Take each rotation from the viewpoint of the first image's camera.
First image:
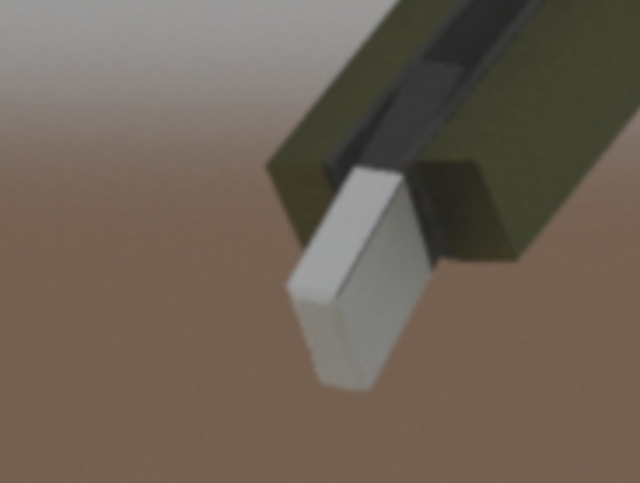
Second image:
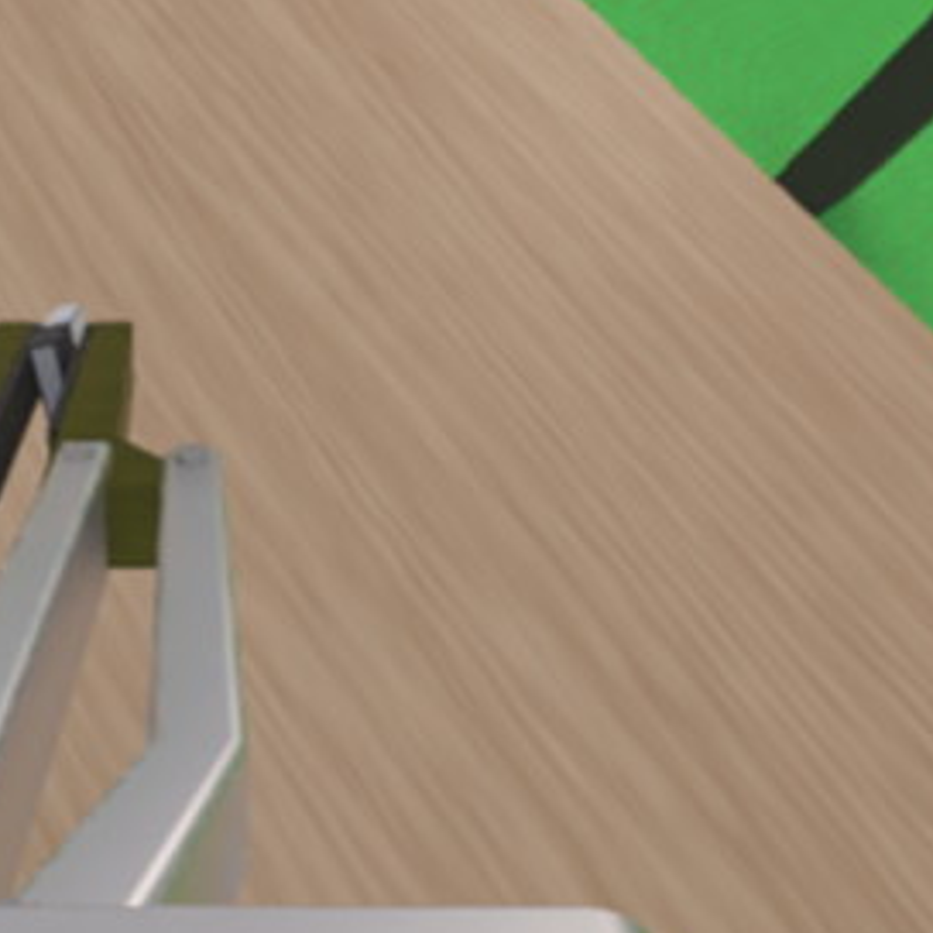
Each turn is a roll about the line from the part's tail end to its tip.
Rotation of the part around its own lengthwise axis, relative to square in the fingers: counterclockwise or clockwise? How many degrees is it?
clockwise, 13 degrees
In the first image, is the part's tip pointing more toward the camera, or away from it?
toward
